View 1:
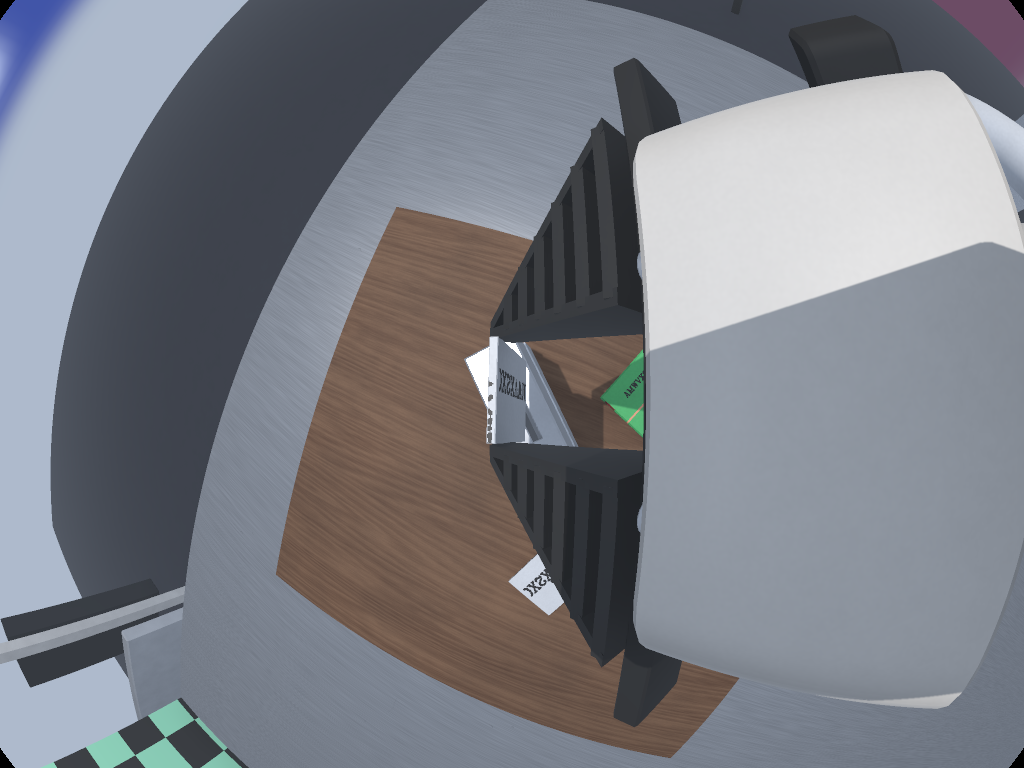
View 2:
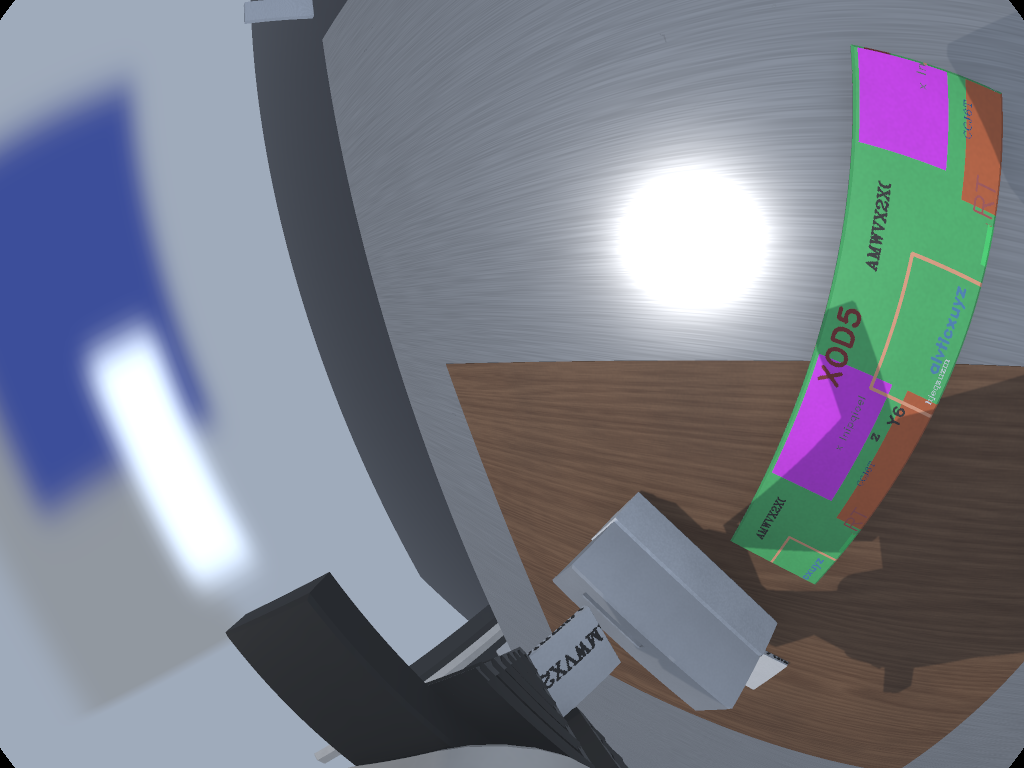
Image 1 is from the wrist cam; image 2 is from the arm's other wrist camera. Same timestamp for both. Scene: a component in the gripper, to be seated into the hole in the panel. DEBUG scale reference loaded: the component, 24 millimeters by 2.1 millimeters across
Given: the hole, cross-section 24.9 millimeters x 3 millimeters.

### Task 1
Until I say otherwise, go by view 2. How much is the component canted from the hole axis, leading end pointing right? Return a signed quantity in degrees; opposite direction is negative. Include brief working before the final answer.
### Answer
Leading end at (603,634)
20 mm back along its center line: (552,681)
If it were straight, that would be at (556,685)
The difference has a component of 5.1 px left
At about 3.61 px/mm, that's 5.1 / 3.61 = 1.4 mm
Its tail end leans asin(1.4 / 20) = 4° that way, so its leading end points right
=> +4
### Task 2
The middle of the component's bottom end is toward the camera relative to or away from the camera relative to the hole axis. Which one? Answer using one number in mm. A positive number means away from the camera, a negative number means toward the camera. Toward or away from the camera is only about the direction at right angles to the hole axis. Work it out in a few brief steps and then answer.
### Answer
Leading end at (603,634), hole at (613,621)
Gap along the axis ≈ 5.9 mm
Pushed straight in, it lands at (615,620)
Its miss has a component of 2.6 px toward the camera
Scale that way ≈ 1.37 px/mm
Offset = 2.6 / 1.37 = 1.9 mm
=> -1.9
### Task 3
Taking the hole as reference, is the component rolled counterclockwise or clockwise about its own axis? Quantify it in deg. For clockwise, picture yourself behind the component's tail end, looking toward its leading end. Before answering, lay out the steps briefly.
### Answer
Across its leading end, its midline runs from (586,605) to (618,661)
Matched to the hole, that would run from (576,605) to (629,662)
So it's rolled about 26° clockwise
=> clockwise, 26°
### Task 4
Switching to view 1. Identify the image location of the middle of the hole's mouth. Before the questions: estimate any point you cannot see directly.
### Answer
(520,404)
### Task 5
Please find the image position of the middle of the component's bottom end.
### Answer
(522,401)
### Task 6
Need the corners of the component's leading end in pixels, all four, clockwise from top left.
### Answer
(519,361), (526,361), (525,441), (518,441)
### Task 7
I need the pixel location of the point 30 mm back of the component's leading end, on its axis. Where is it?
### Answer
(494,390)
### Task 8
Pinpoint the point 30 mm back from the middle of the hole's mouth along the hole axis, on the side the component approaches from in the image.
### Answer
(497,402)
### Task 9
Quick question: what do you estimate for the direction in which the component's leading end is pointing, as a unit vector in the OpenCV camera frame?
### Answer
[0.24, 0.13, 0.96]
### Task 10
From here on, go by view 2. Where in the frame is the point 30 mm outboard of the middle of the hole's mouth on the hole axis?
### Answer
(543,695)
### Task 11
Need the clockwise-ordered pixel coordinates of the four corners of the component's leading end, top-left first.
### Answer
(584,604), (589,606), (621,661), (616,660)
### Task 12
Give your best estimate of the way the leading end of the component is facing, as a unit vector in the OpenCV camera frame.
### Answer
[0.75, -0.36, 0.55]
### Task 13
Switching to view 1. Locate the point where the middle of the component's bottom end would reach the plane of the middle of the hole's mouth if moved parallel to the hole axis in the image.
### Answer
(525,401)
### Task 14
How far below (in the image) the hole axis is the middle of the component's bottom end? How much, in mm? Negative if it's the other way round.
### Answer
-0.8
